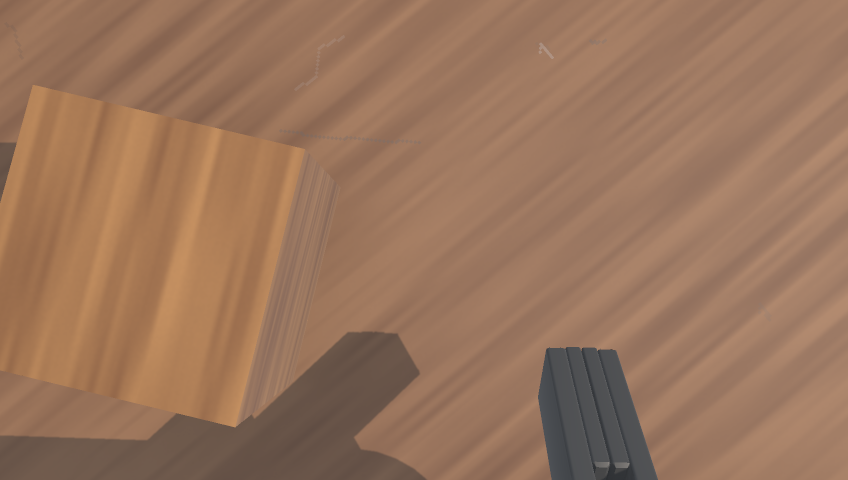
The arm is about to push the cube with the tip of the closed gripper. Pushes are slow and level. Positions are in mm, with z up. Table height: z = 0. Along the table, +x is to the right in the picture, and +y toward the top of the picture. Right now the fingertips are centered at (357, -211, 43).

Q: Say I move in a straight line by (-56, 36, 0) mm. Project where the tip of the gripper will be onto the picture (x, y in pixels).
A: (248, 163)

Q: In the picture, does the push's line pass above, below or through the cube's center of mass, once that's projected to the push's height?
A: Above it

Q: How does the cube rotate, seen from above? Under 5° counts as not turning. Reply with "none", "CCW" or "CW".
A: CCW
